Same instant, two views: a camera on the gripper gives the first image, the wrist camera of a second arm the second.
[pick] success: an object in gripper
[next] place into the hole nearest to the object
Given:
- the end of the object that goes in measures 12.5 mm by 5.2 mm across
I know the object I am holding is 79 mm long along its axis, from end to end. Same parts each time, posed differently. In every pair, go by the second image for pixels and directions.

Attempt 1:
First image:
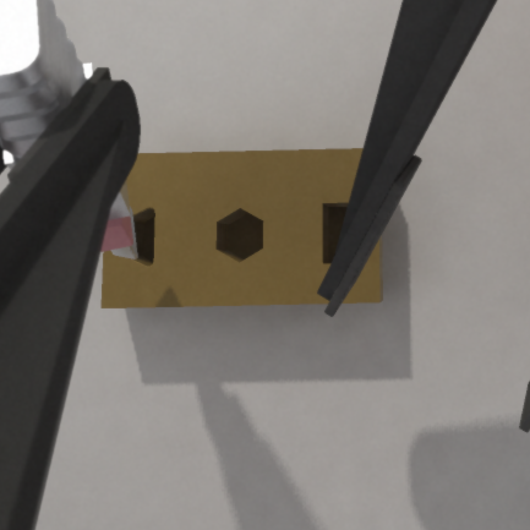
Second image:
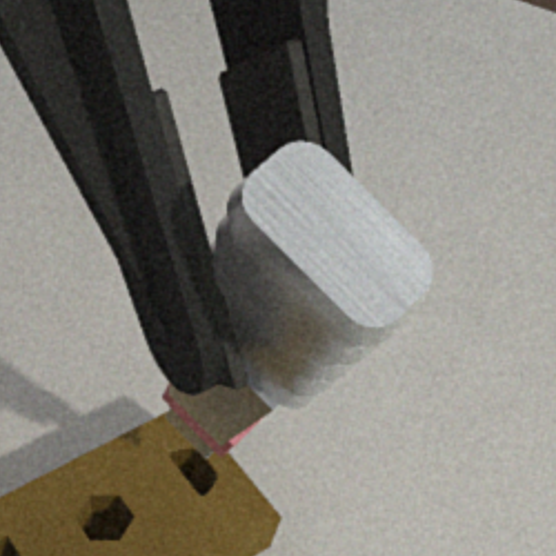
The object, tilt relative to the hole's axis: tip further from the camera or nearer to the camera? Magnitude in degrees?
19° further
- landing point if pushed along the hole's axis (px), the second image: (188, 469)

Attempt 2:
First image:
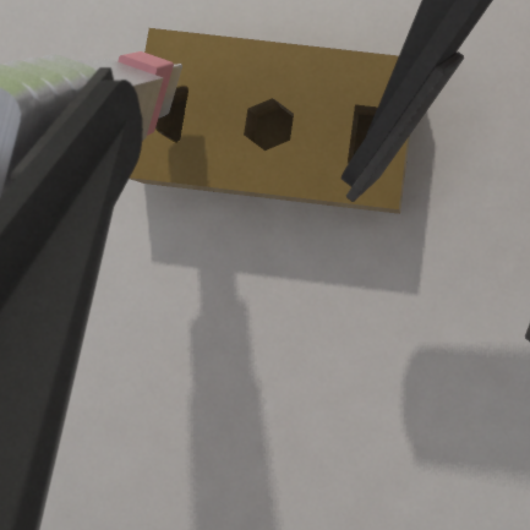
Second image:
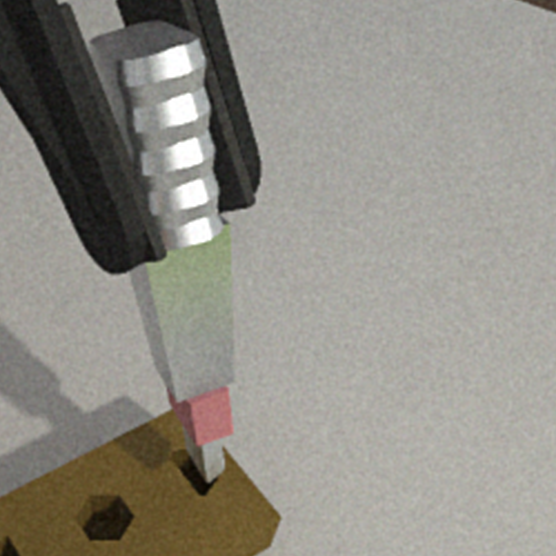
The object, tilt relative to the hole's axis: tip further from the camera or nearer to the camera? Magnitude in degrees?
15° nearer
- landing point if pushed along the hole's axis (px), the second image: (203, 484)

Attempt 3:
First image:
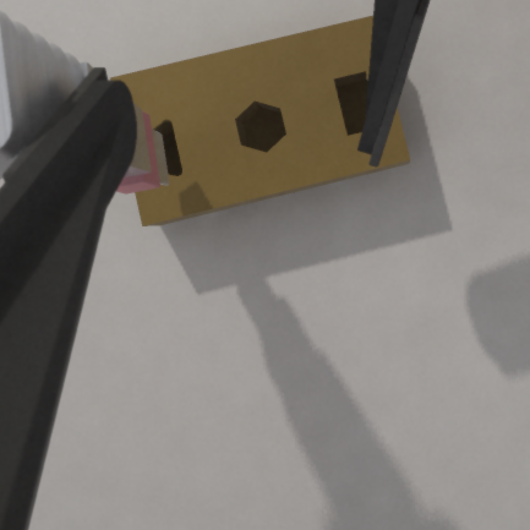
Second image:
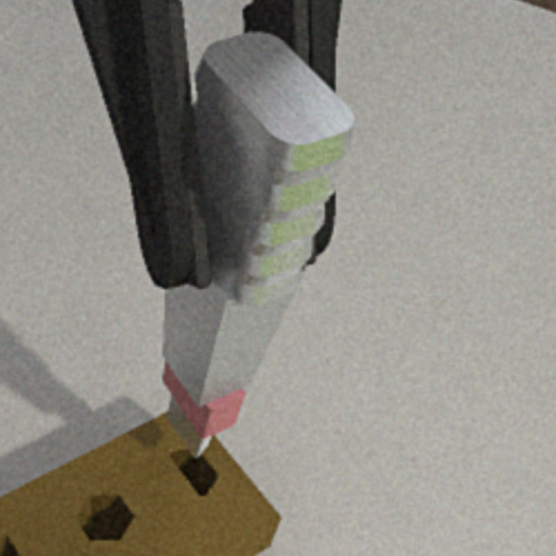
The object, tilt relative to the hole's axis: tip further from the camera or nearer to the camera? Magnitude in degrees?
2° further
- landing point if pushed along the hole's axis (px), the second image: (187, 456)

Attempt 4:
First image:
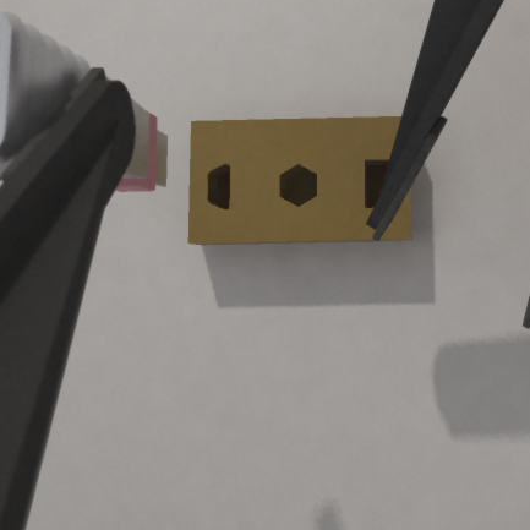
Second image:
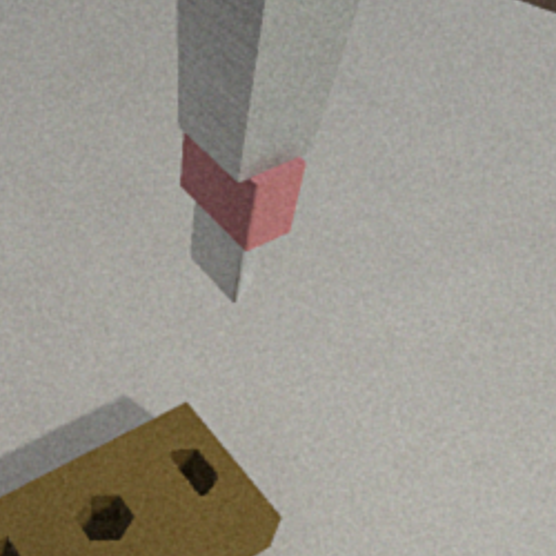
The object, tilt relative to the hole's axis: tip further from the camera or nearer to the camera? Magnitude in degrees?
0°
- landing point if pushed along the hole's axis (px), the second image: (195, 467)

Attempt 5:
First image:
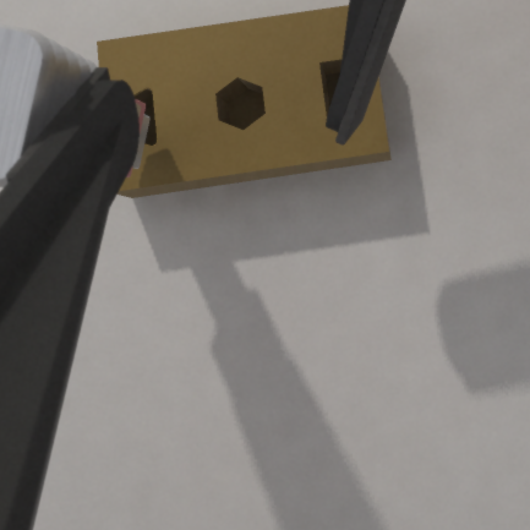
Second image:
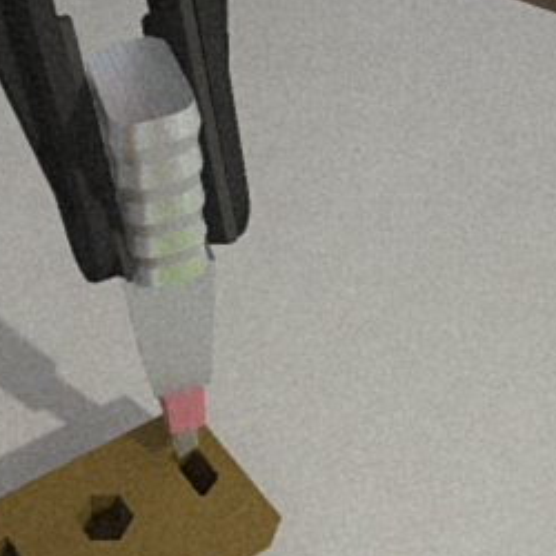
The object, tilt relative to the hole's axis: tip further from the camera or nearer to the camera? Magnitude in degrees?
1° nearer
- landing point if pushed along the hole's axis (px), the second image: (181, 447)

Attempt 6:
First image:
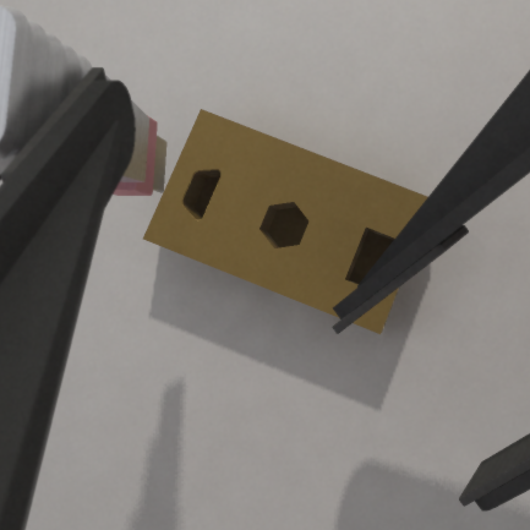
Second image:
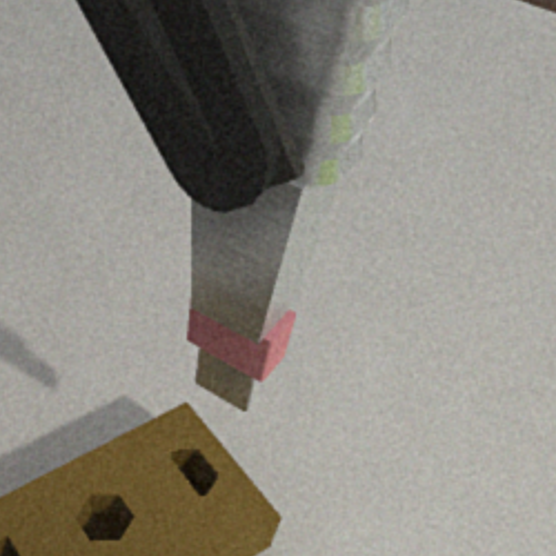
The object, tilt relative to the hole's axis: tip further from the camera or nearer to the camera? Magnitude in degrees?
0°
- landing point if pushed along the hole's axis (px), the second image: (213, 463)
